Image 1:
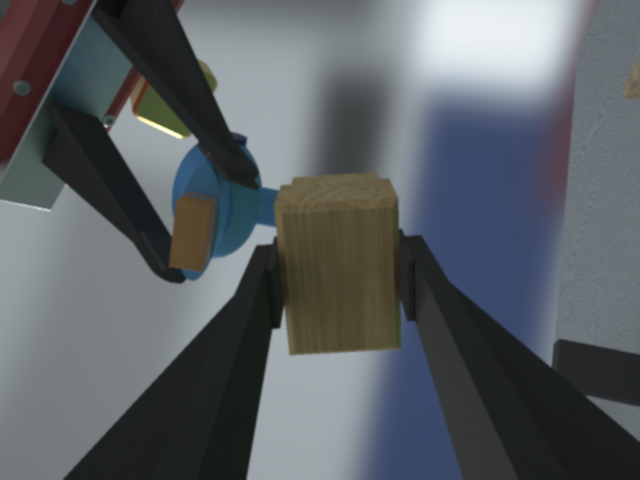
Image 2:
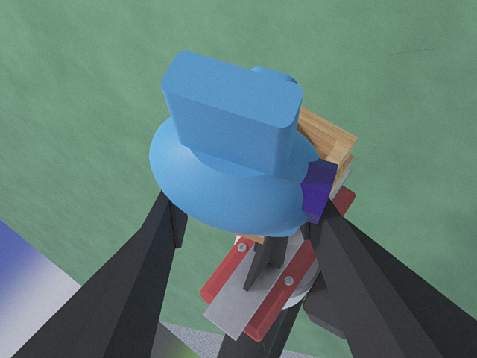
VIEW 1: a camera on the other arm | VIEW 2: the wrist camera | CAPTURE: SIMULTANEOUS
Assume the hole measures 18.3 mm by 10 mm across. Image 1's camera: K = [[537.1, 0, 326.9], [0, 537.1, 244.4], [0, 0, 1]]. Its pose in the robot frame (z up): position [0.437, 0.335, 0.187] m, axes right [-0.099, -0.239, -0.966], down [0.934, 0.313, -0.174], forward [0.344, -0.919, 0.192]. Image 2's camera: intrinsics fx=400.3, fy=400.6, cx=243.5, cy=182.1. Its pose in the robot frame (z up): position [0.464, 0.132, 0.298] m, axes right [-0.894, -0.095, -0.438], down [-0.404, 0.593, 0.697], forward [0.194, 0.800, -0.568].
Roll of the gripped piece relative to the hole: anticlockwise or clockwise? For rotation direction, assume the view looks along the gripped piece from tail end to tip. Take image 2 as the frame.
Anticlockwise
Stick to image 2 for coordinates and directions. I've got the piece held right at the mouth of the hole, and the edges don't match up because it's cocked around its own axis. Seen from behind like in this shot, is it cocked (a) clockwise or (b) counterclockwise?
b
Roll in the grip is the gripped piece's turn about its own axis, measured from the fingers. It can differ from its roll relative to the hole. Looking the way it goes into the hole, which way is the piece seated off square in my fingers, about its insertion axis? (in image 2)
Clockwise
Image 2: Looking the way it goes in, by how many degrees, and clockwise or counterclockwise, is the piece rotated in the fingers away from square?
It's rotated 25° clockwise away from square.
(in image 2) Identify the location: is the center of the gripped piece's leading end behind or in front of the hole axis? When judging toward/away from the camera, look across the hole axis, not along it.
In front
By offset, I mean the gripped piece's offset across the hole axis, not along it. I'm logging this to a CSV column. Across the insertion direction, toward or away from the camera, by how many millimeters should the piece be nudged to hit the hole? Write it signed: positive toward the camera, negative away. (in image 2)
-30.8
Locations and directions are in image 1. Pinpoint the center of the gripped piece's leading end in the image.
(188, 239)
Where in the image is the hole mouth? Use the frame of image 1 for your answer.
(337, 232)
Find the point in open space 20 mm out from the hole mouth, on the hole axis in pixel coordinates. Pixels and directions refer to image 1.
(336, 207)
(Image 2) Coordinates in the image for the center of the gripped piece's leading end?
(240, 222)
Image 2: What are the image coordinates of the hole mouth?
(305, 136)
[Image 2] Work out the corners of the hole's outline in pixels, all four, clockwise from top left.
(289, 111), (339, 140), (322, 163), (271, 133)
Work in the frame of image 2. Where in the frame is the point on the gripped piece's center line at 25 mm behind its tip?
(238, 187)
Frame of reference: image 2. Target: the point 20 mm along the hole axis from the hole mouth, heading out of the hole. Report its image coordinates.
(314, 98)
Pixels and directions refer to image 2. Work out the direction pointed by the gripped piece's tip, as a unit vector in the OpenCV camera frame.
[0.01, 0.41, 0.91]
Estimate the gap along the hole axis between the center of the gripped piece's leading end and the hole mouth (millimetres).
0.7
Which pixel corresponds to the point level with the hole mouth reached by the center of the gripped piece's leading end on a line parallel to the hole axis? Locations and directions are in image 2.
(240, 223)
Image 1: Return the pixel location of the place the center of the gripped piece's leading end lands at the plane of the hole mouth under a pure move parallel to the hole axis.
(187, 240)
